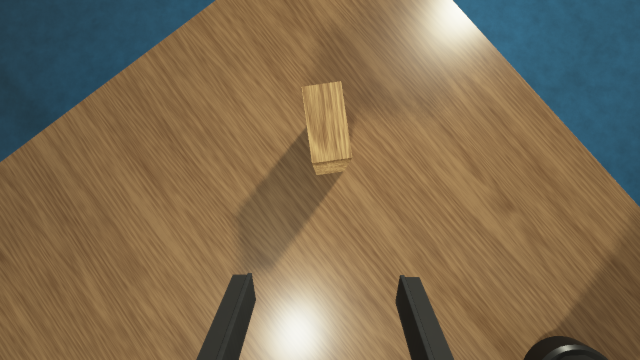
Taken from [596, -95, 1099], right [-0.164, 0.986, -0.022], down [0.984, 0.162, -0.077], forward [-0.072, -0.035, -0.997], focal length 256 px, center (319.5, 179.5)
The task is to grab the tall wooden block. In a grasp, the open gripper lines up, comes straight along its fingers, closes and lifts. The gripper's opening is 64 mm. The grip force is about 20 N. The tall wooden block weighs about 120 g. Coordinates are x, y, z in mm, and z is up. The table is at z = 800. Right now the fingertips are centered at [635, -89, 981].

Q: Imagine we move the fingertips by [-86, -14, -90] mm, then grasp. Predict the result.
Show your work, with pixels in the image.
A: Open fingertips: [287, 141] and [365, 141]
Their height above the table: 91 mm
Way in: clear.
The fingers overlap it by 14 mm from their tips.
Width at the pads: 34 mm
Once gripped, the pads press on it head-on.
Weight: about 120 g
Center of mass: [326, 136]
The pads can hold that.
Answer: It's held firmly, and lifts cleanly.

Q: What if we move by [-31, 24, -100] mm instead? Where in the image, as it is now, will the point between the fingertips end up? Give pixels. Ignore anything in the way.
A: [359, 214]

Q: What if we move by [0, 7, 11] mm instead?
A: [341, 299]
